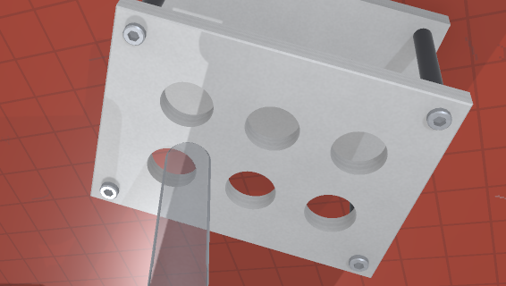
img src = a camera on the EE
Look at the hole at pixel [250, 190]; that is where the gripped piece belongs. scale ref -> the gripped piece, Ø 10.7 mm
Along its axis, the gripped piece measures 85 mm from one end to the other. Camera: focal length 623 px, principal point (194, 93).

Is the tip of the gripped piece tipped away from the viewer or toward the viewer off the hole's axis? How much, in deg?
Away, 9°

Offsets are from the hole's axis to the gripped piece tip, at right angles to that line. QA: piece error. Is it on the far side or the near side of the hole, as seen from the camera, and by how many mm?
Near side, 18 mm

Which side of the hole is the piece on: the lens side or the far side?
the lens side

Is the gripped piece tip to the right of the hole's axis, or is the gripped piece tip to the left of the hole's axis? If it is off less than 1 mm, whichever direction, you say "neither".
Left

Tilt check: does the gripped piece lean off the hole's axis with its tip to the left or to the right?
Left

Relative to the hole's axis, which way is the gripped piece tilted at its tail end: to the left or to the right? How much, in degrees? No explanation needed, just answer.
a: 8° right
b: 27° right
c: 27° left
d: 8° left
a

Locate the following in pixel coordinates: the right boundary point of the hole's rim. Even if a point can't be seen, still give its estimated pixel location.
(275, 197)

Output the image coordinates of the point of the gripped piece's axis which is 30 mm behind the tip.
(181, 246)

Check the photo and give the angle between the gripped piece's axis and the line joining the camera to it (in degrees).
33°

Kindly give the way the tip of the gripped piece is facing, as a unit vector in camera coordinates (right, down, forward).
[0.03, -0.46, 0.89]

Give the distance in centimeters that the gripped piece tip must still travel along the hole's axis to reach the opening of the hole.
1.4 cm

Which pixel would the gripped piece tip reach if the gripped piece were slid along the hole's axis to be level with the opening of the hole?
(199, 123)

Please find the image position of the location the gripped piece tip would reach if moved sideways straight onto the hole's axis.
(243, 230)

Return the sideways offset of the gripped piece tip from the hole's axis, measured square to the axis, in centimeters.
2.5 cm
